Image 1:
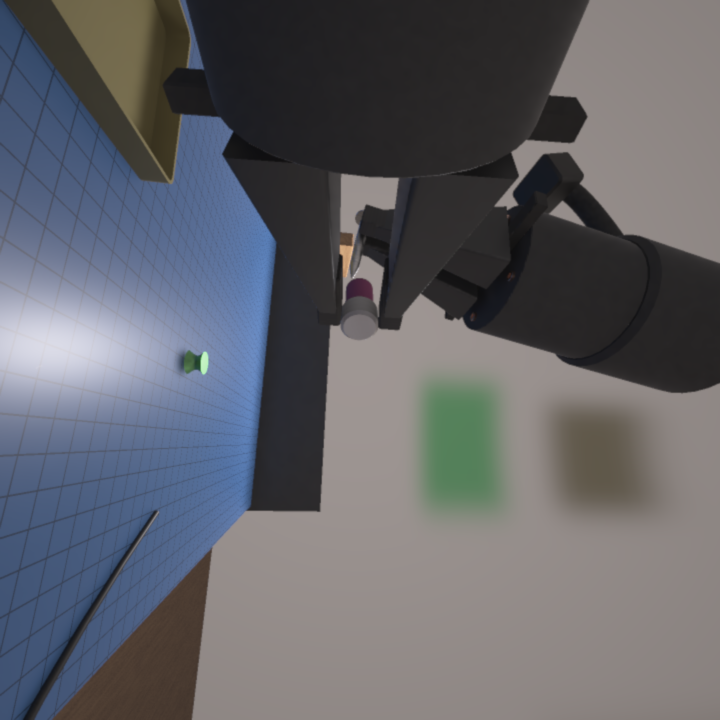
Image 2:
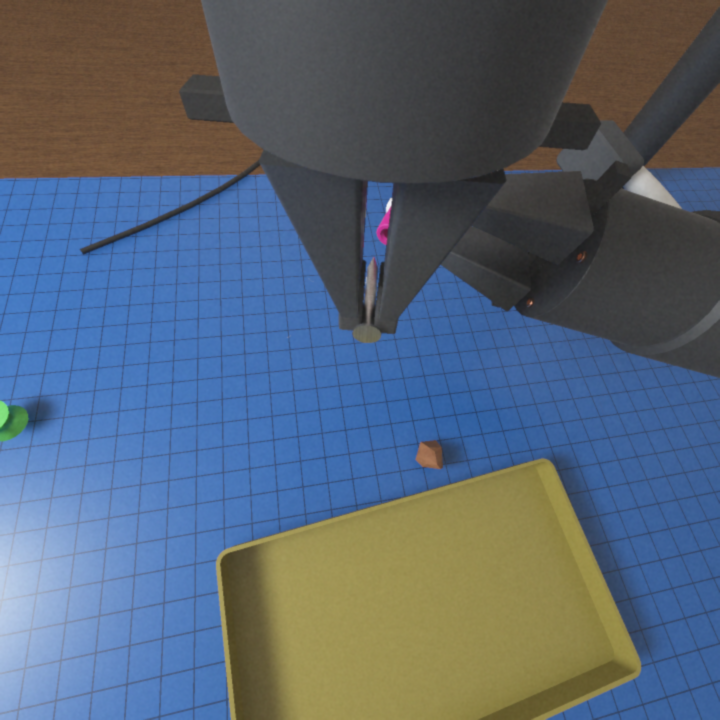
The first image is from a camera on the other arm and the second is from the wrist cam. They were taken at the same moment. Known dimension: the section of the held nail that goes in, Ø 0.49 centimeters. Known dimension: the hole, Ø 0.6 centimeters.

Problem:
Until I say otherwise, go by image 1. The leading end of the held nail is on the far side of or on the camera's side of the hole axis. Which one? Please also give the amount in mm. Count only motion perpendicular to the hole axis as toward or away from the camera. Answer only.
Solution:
far side, 1.6 mm

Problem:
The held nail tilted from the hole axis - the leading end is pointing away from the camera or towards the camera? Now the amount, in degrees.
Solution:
away, 16°

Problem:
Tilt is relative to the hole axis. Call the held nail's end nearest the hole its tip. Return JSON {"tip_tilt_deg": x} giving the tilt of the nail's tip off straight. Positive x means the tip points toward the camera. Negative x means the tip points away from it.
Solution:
{"tip_tilt_deg": -16}

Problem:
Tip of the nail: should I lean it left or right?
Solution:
Right.

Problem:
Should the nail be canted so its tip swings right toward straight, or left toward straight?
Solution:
Right
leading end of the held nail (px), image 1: (351, 278)
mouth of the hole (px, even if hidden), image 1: (359, 289)
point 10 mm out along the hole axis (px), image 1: (359, 277)
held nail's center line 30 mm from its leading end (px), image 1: (361, 234)
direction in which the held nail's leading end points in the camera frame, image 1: [-0.16, 0.86, -0.49]
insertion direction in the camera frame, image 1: [0.00, 0.70, -0.72]
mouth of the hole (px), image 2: (388, 236)
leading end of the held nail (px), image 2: (373, 257)
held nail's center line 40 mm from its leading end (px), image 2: (367, 329)
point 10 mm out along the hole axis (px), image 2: (380, 251)
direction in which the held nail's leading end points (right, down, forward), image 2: [0.09, -0.84, 0.54]
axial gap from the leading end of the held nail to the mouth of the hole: 11.8 mm
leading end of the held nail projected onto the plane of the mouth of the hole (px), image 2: (383, 240)
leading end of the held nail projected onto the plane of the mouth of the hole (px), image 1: (351, 292)

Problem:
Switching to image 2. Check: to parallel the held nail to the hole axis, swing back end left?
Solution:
yes

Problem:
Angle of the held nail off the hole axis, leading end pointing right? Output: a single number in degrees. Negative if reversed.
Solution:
-15

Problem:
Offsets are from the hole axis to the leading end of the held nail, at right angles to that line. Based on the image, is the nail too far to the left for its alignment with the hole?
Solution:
Yes
